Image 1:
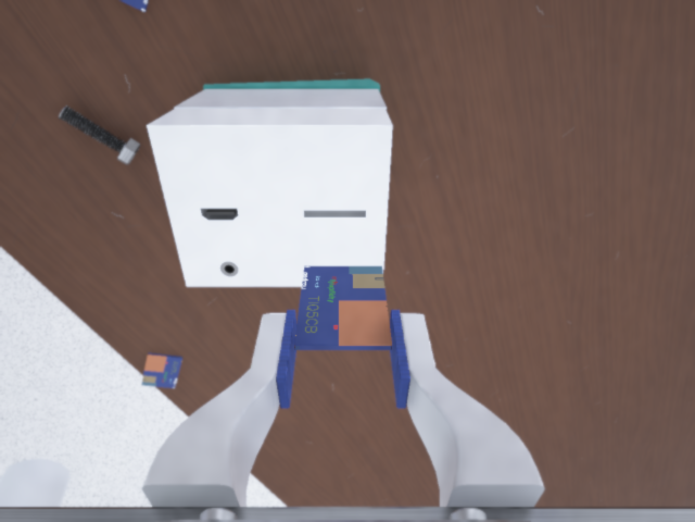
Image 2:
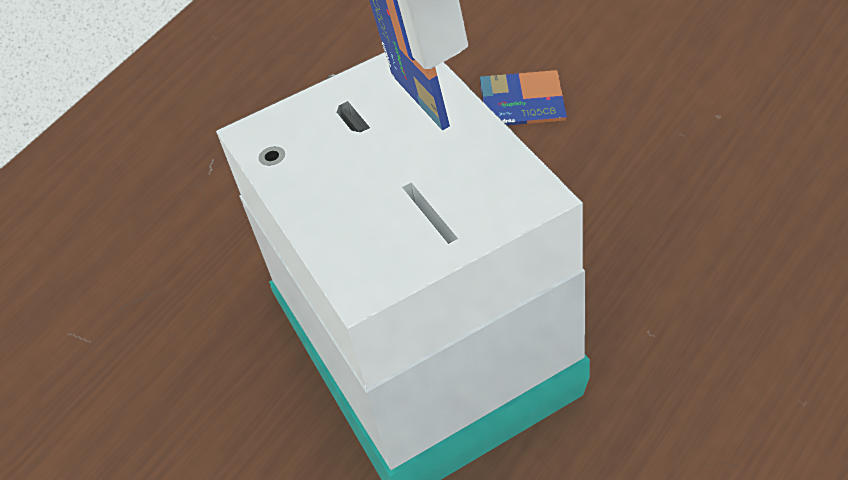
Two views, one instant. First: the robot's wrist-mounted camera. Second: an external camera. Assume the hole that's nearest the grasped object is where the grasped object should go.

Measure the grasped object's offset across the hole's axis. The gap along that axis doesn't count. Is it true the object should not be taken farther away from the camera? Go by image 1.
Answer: No

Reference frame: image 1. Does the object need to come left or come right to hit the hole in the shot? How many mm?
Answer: Left, 3.2 mm

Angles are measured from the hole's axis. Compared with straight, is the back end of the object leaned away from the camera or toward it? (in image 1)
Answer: Away from the camera

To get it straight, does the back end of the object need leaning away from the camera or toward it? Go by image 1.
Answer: Toward the camera
